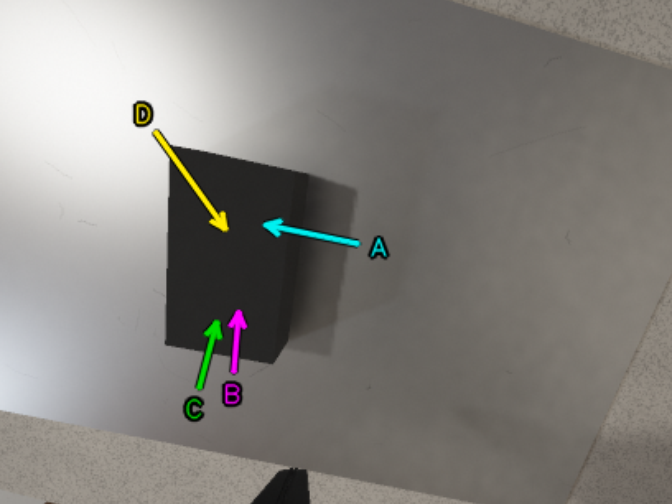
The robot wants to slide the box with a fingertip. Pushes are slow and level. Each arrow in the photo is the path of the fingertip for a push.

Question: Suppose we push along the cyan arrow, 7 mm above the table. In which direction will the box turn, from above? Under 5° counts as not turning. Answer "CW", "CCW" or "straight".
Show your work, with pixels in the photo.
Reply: The push goes from (357, 243) to (266, 224).
In the photo, it goes mostly left.
The center of mass is at (238, 258). Projected to the push's height, it's at (243, 255).
The push's line passes above the center of mass.
Pushing left, above the center of mass, turns it counterclockwise.
Answer: CCW
